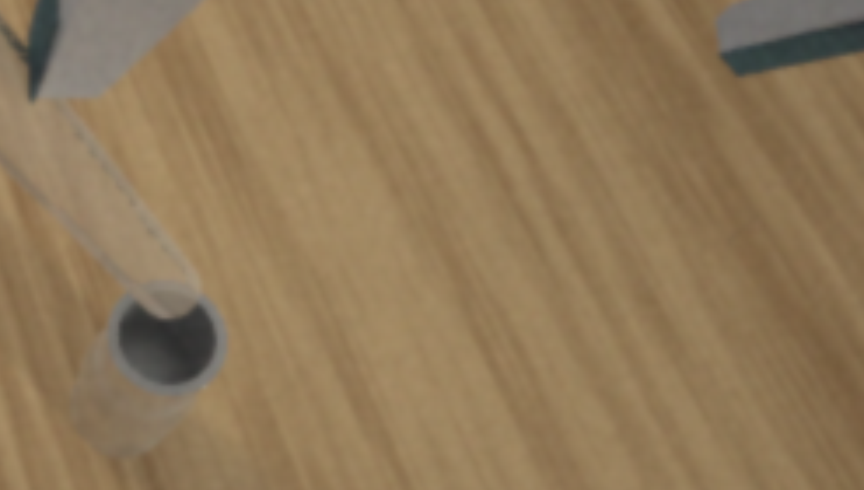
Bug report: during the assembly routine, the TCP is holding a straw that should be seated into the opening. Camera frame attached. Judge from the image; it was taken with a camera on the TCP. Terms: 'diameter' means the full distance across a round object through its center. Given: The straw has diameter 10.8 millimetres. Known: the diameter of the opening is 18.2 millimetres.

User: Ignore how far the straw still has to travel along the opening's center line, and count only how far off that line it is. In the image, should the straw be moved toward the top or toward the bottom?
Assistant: Bottom
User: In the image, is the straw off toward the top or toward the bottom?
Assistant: Top
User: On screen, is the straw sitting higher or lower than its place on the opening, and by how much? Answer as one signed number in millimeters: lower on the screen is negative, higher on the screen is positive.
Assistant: +3.8 mm
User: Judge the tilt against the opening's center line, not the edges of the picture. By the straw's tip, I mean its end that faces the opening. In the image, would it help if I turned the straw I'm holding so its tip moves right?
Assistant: No
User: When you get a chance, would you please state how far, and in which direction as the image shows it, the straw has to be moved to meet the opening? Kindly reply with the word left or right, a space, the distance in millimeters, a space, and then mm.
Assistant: right 2.4 mm
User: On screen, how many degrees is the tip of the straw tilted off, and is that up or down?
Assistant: 2°, down
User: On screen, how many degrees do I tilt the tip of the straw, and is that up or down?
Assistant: 2°, up
